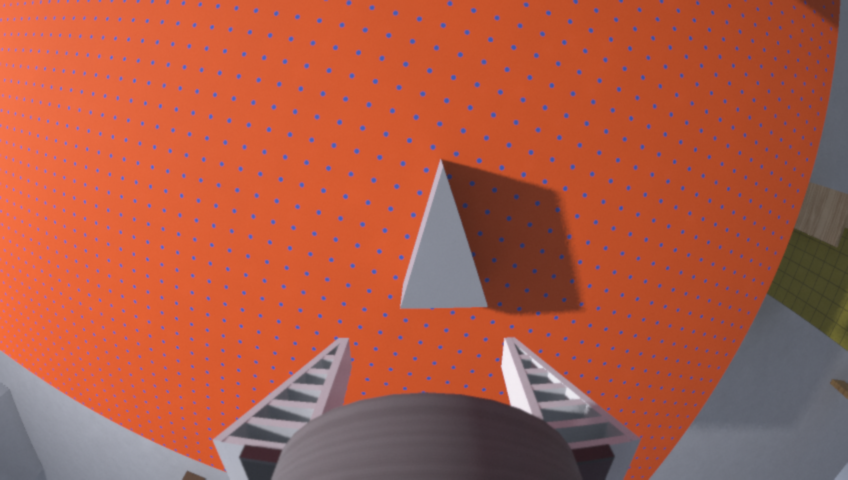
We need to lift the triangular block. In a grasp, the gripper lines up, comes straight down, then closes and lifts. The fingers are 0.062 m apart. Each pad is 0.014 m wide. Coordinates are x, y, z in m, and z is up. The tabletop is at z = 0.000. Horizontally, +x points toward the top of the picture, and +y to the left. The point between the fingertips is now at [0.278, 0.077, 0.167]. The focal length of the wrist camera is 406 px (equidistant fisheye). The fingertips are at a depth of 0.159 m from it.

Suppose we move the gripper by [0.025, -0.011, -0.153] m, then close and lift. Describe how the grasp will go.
It's held firmly, and lifts cleanly.
